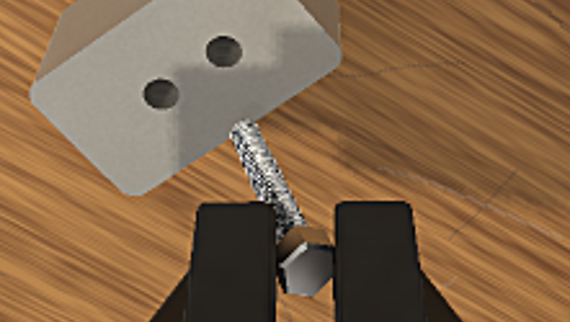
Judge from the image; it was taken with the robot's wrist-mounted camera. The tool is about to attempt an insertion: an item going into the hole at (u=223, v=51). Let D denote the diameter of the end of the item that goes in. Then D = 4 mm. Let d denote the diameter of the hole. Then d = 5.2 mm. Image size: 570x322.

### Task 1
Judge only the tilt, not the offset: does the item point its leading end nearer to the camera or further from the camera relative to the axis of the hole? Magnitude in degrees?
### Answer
8° further

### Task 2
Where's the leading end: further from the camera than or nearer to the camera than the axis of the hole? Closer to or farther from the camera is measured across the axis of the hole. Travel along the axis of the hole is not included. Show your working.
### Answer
Leading end at [244, 132], hole at [223, 51]
Gap along the axis ≈ 9.4 mm
Pushed straight in, it lands at [248, 87]
Its miss has a component of 33.1 px further from the camera
Scale that way ≈ 6.03 px/mm
Offset = 33.1 / 6.03 = 5.5 mm
=> Further

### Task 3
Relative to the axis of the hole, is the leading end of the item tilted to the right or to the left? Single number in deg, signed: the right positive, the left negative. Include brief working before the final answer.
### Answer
Leading end at [244, 132]
20 mm back along its center line: [290, 231]
If it were straight, that would be at [235, 252]
The difference has a component of 53.4 px to the right
At about 8.76 px/mm, that's 53.4 / 8.76 = 6.1 mm
Its tail end leans asin(6.1 / 20) = 18° that way, so its leading end points to the left
=> -18
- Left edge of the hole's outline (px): [205, 50]
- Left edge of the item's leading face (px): [230, 133]
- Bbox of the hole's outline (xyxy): [205, 36, 242, 67]
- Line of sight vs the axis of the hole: 35°
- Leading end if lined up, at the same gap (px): [218, 95]
